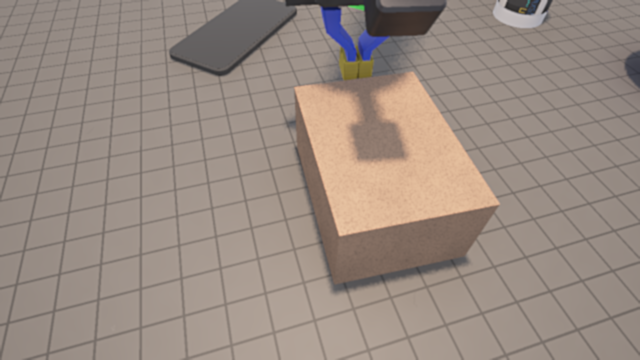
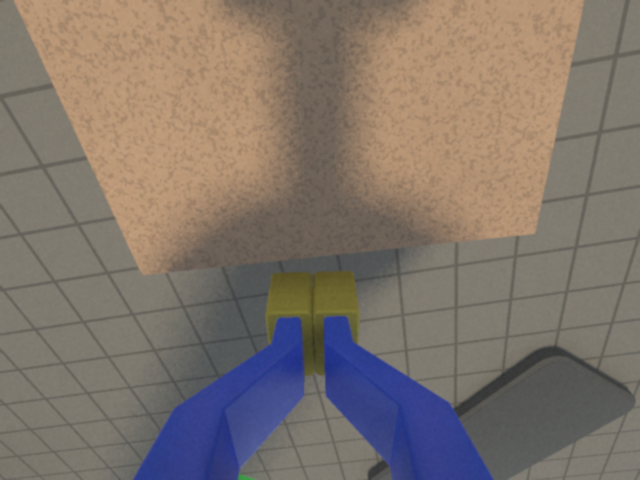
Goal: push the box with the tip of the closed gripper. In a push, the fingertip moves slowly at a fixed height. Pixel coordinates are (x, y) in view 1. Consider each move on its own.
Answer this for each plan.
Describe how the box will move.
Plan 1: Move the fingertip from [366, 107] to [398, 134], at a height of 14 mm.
It slides, and turns clockwise by about 15° (seen from above).
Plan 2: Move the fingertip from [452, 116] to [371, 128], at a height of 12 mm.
It slides, and turns counterclockwise by about 30° (seen from above).
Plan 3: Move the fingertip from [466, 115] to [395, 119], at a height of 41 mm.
It slides, and turns counterclockwise by about 20° (seen from above).
